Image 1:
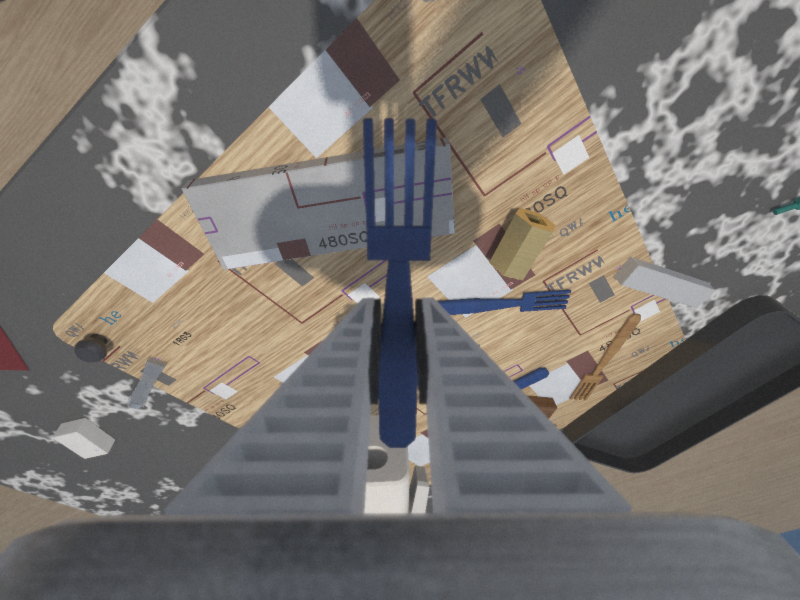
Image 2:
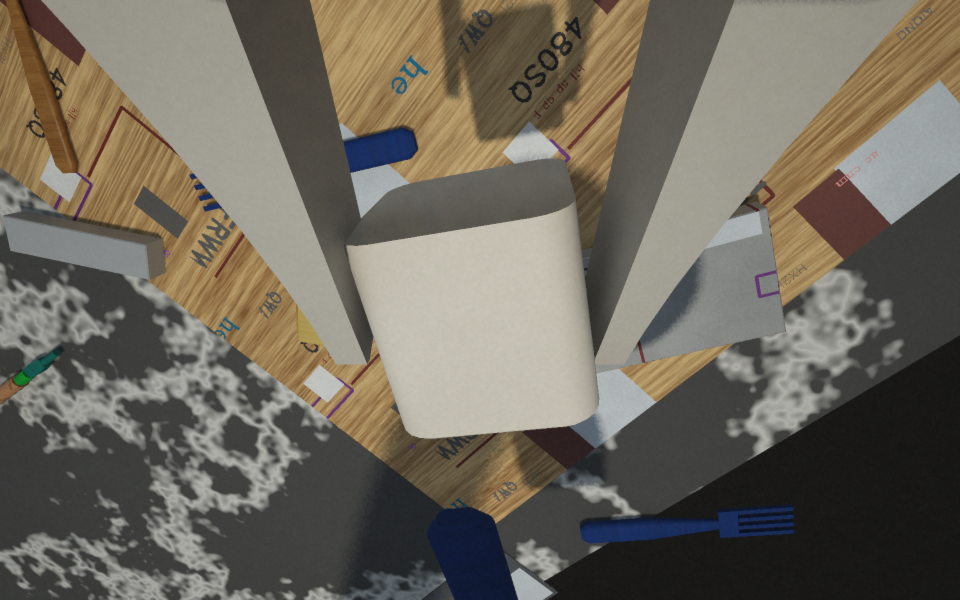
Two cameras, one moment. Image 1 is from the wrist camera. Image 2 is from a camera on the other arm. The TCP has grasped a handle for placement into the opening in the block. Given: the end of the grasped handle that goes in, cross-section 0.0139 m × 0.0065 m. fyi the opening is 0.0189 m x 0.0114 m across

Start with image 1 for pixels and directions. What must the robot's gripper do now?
Tilt the handle's rear end 6° towards the camera, pivoting on its leading end. Roll it 2° counterclockwise, as seen from its rear end. Move the handle 13.0 mm left and 10.0 mm away from the camera. Then slide it straight in.
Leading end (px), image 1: [397, 444]
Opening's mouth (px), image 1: [366, 457]
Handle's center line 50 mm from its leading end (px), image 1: [398, 334]
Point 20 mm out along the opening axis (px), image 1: [363, 427]
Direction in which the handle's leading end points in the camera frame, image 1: [-0.01, 0.89, 0.46]
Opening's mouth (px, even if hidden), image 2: [507, 390]
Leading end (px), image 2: [456, 517]
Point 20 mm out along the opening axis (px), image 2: [523, 468]
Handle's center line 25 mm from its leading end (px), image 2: [481, 584]
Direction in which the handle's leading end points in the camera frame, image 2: [-0.19, -0.83, -0.53]
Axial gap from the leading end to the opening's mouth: 21.7 mm
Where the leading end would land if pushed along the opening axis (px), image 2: [429, 431]
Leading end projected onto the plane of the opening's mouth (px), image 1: [397, 476]
